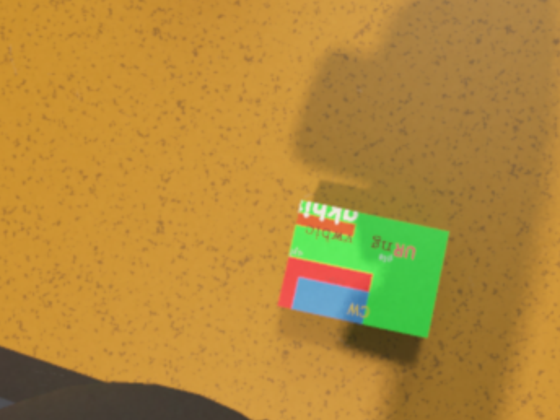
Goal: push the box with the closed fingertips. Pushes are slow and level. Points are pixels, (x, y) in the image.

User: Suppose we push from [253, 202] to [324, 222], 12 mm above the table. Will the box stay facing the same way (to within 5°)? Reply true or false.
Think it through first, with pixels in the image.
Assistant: In the image, it goes mostly right.
The center of mass is at [365, 268].
The push's line passes above the center of mass.
Pushing right, above the center of mass, turns it clockwise.
Answer: false
